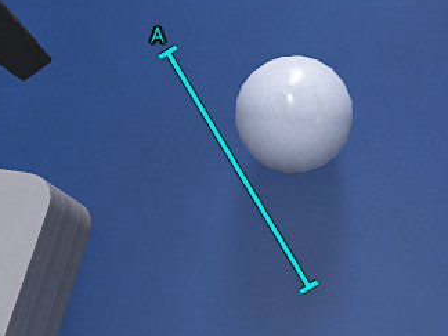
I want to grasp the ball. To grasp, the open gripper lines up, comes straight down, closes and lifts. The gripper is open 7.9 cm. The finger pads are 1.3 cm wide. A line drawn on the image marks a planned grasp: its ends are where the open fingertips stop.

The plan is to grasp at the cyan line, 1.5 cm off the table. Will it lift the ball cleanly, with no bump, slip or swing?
No.
